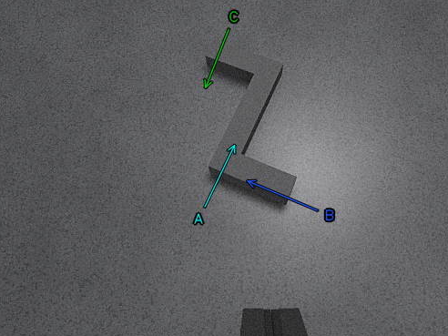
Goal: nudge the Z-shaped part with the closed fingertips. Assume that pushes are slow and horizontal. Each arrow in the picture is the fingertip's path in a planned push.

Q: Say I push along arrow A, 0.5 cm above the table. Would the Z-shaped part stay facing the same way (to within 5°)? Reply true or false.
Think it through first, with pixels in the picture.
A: The push goes from (204, 207) to (234, 145).
In the picture, it goes mostly up.
The center of mass is at (247, 116).
The push's line passes through the center of mass.
Pushing up, through the center of mass, slides it with almost no turn.
Answer: true
